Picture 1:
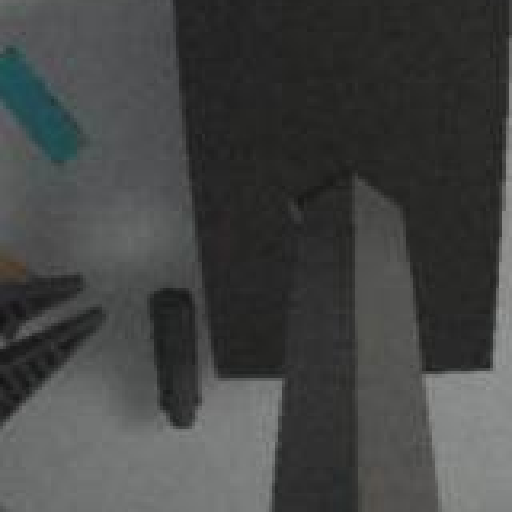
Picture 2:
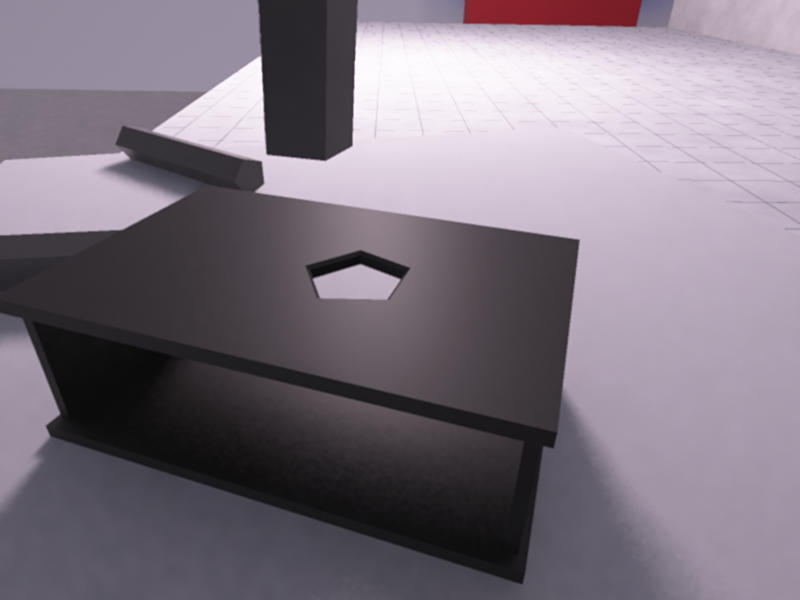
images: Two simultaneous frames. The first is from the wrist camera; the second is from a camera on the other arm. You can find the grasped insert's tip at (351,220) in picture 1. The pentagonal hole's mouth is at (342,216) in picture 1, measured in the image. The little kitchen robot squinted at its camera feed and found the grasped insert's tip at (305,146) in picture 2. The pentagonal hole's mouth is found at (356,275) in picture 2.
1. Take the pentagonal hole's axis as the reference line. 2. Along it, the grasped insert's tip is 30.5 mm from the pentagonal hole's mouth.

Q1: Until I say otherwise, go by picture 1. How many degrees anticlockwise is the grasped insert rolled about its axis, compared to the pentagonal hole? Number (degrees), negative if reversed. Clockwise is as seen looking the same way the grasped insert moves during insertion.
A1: -4
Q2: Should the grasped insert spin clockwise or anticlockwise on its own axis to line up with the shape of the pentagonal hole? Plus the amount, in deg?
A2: 4° anticlockwise
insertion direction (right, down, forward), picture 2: [-0.02, 0.86, 0.51]
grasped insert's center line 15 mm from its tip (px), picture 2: (304,78)
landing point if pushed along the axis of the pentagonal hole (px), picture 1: (350,168)
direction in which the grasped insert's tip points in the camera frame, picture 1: [-0.04, -0.42, 0.91]
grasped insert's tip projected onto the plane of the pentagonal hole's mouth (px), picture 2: (313,262)
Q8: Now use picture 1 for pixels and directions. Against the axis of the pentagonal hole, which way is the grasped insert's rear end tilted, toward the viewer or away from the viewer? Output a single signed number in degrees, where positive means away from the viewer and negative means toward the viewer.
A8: +4
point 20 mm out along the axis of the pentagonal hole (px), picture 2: (354,199)
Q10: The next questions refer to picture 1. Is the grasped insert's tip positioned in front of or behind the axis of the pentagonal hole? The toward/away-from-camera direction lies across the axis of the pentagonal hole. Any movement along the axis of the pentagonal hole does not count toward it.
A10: in front
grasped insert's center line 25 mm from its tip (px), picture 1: (351,285)
